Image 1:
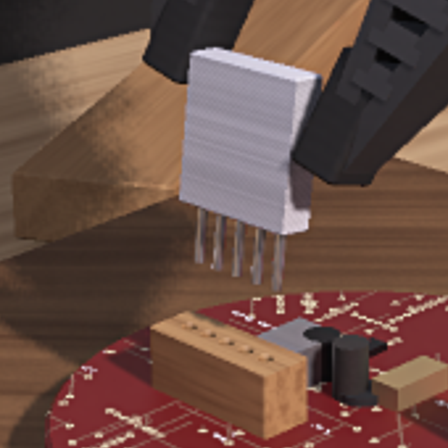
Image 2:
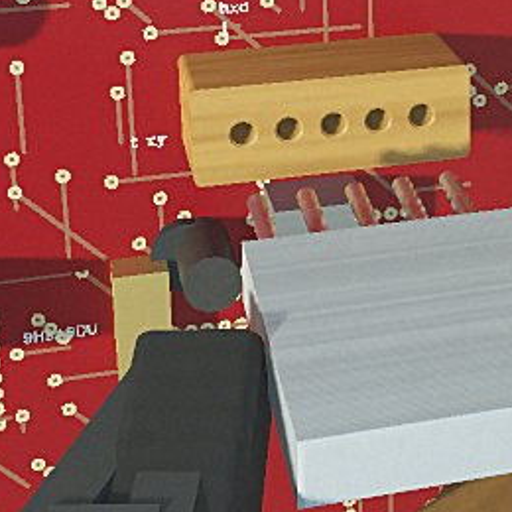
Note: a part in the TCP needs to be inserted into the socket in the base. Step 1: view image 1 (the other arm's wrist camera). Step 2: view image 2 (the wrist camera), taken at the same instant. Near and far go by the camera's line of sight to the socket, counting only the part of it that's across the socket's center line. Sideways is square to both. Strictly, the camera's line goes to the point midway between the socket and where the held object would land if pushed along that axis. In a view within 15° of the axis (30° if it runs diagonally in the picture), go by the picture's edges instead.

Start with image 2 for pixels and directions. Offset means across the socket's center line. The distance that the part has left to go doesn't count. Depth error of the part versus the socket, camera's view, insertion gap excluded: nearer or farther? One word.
farther

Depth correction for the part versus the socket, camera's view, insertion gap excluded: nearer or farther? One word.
nearer

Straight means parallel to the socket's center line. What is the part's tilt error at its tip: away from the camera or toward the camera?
The tip is off by 7° toward the camera.

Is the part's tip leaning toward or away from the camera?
It's leaning toward the camera.

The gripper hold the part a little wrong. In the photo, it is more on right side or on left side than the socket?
Left side
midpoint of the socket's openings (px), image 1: (226, 342)
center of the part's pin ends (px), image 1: (236, 275)
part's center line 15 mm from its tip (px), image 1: (246, 163)
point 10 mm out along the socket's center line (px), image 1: (225, 272)
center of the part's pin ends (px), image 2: (354, 190)
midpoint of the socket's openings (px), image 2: (334, 125)
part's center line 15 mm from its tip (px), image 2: (406, 311)
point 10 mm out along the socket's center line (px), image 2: (361, 173)
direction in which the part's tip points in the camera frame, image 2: [-0.27, -0.36, 0.89]
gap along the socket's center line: 9.3 mm
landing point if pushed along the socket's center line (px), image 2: (329, 143)
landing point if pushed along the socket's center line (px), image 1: (237, 339)

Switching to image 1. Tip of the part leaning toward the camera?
Yes

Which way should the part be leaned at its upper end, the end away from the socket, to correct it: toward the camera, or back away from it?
Toward the camera
